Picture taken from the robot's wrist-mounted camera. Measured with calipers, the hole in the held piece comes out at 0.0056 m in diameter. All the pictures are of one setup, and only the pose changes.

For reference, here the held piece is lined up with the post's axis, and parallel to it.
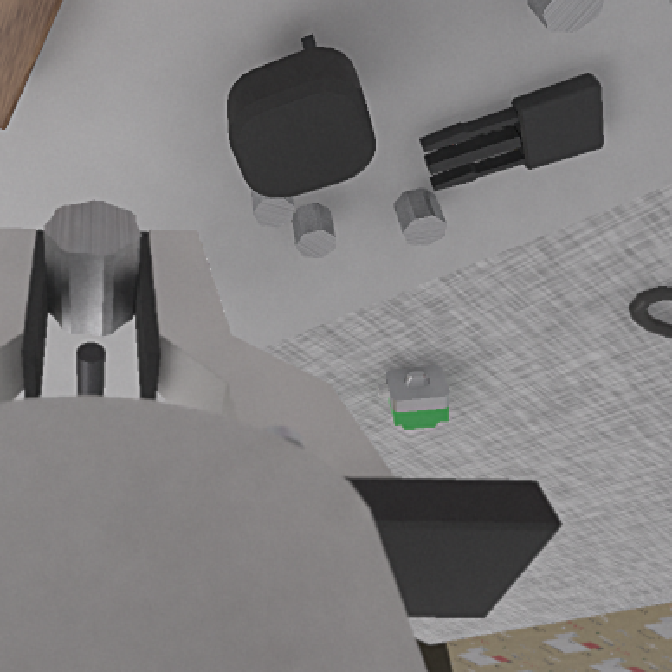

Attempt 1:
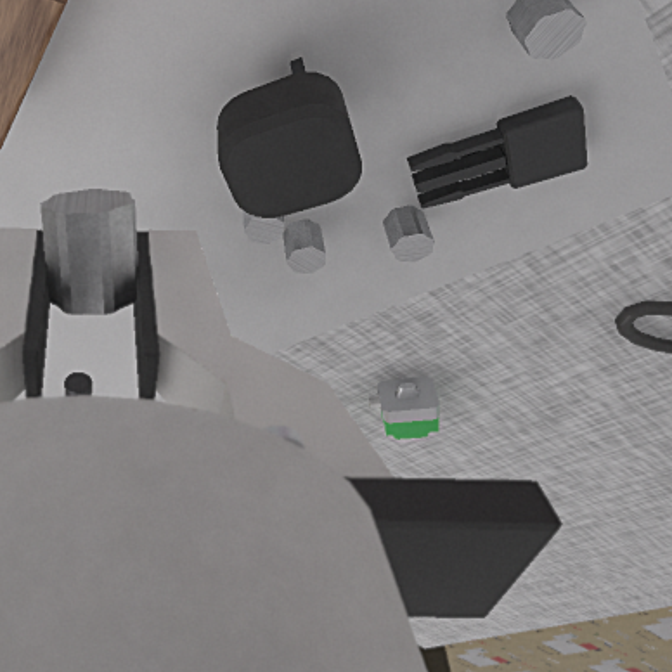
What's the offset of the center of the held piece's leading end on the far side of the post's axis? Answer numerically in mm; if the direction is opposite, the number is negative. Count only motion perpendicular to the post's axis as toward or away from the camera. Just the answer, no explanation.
-0.3
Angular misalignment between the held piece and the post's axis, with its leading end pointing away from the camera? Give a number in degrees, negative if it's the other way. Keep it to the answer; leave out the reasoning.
-18
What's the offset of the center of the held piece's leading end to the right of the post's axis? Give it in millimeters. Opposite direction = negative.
2.8
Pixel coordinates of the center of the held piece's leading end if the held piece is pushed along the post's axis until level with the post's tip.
(92, 383)
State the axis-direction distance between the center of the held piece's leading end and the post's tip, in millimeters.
21.5 mm

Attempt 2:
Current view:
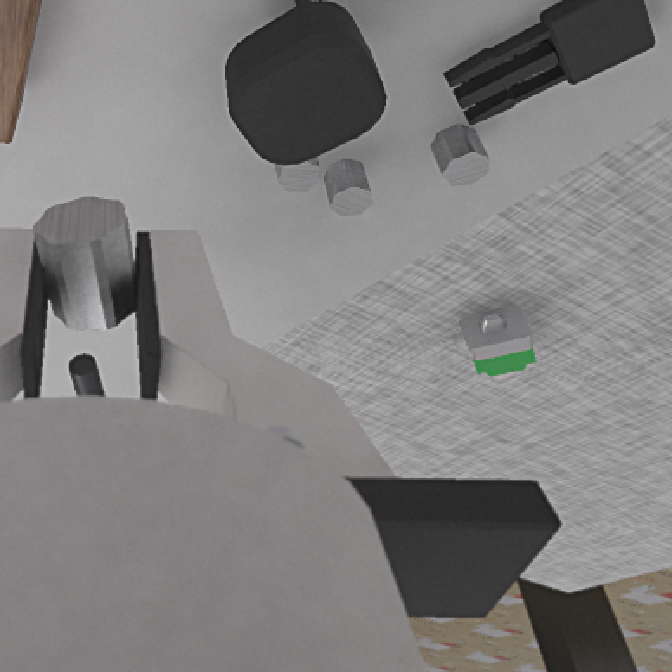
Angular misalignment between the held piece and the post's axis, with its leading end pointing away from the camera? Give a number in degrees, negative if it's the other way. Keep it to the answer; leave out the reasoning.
-6
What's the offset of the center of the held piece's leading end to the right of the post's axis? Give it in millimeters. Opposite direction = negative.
5.4
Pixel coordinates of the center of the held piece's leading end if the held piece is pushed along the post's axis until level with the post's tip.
(110, 358)
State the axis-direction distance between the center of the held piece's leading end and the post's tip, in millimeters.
13.6 mm

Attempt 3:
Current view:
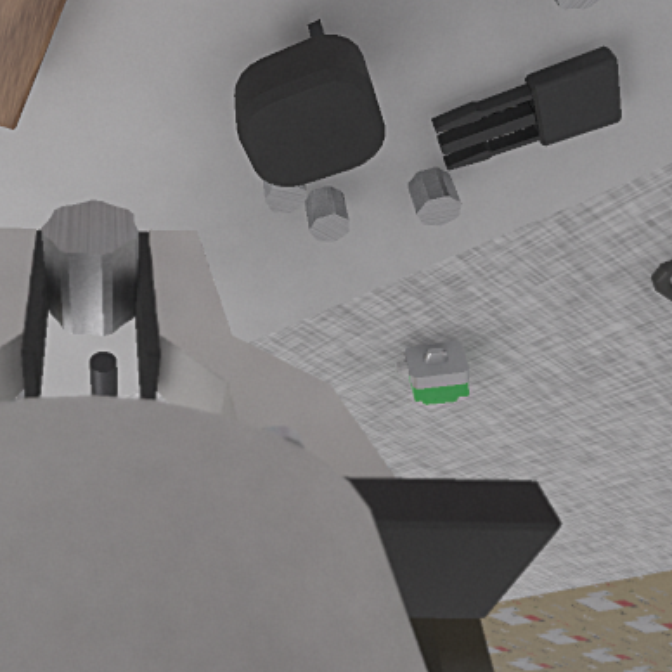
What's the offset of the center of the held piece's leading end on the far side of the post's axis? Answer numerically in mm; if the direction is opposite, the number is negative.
-1.1
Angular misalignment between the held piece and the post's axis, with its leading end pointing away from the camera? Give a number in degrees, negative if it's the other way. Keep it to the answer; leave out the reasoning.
-2
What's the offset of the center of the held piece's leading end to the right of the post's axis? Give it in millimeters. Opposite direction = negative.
-1.4
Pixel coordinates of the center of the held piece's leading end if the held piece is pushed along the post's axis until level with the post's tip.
(95, 366)
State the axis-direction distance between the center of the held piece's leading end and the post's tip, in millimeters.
15.4 mm

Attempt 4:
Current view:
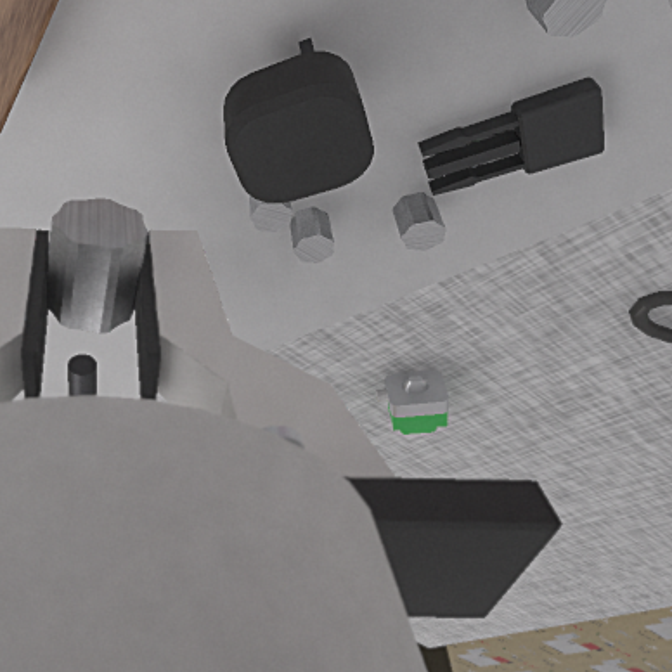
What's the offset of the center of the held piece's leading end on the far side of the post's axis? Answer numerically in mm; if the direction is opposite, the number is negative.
2.7
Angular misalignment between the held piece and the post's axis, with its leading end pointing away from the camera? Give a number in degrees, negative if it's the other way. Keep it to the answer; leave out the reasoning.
-3
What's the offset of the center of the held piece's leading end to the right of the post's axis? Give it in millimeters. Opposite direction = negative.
1.1
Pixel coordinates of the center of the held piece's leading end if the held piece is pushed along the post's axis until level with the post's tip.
(88, 353)
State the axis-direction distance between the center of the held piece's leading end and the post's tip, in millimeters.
11.7 mm

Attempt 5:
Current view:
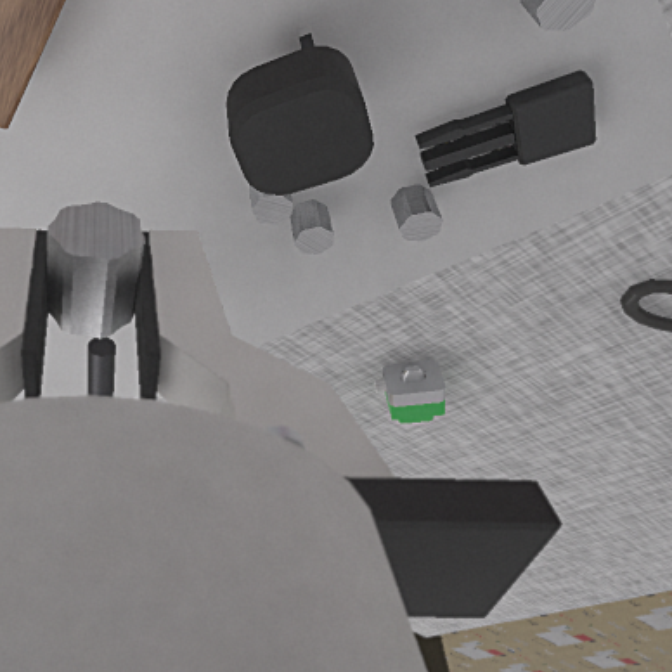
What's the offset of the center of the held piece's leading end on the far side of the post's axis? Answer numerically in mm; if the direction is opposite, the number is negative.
-2.3
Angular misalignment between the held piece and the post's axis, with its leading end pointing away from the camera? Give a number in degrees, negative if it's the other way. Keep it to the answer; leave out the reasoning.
2
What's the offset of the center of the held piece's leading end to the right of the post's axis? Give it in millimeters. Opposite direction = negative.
-2.2
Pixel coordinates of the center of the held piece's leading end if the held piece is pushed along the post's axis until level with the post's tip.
(89, 354)
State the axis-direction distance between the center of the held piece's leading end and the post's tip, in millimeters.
11.6 mm
